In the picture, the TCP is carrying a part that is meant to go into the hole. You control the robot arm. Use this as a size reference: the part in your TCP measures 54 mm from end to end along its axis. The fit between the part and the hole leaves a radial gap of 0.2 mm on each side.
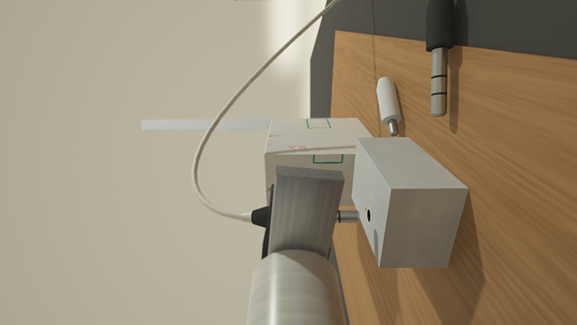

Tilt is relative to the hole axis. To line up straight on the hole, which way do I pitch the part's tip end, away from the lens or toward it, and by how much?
Away from the lens, 12°
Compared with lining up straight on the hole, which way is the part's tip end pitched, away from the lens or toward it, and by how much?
Toward the lens, 12°
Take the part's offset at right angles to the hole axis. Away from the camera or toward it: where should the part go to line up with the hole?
Away from it
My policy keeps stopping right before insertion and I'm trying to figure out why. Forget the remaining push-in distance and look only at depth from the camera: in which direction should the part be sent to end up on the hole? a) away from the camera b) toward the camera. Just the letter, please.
a
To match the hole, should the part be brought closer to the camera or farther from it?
Farther
